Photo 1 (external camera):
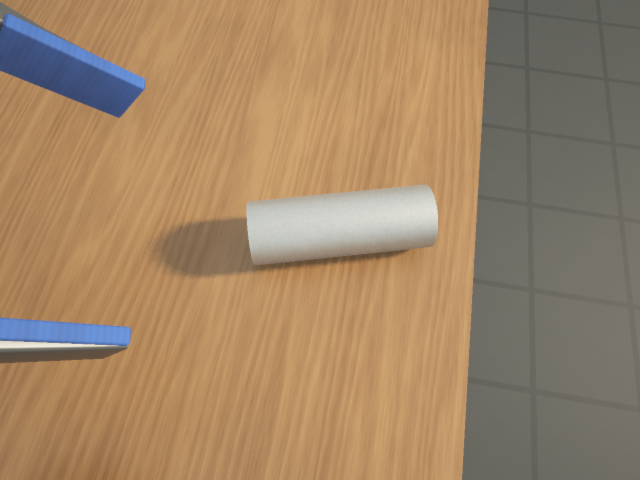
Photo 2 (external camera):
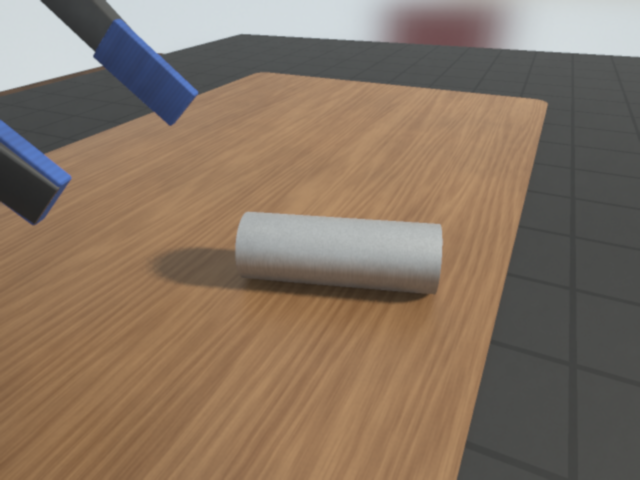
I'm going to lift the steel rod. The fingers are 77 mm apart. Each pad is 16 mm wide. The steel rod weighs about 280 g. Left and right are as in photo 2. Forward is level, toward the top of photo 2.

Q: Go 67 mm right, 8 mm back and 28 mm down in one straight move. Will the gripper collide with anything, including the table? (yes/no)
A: no
